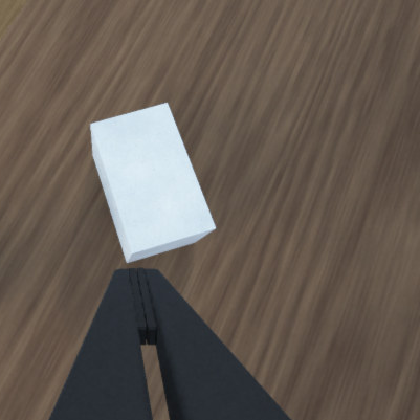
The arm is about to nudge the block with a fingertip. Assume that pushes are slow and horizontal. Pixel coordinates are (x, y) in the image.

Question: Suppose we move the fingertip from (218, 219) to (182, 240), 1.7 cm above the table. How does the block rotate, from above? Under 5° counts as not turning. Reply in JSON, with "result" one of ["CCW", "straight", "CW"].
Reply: {"result": "CW"}
